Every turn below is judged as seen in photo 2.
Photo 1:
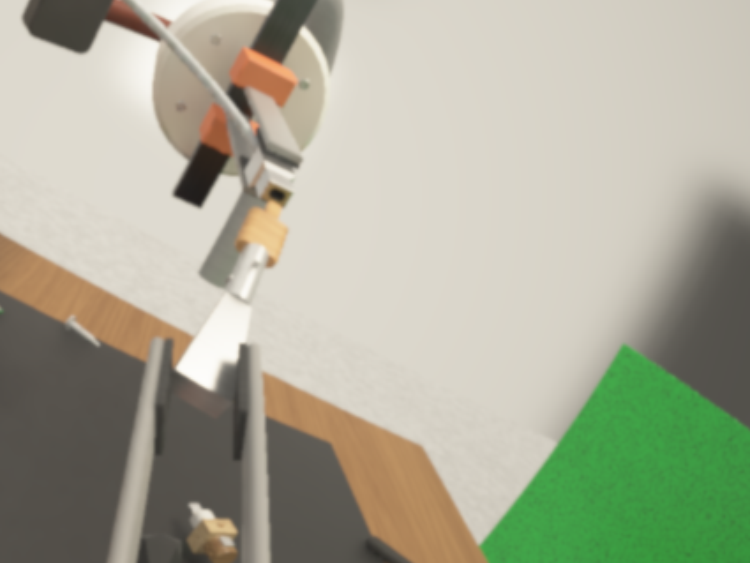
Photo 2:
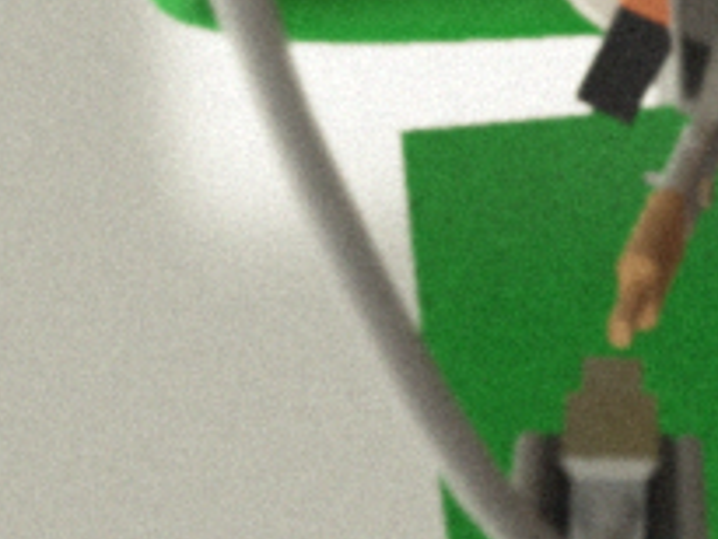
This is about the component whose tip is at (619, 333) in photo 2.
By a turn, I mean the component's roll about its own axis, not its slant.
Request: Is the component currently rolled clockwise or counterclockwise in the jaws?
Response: counterclockwise
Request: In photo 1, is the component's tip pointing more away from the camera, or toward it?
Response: away
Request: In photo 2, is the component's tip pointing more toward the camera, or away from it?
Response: toward
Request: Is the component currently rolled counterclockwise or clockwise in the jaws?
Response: counterclockwise
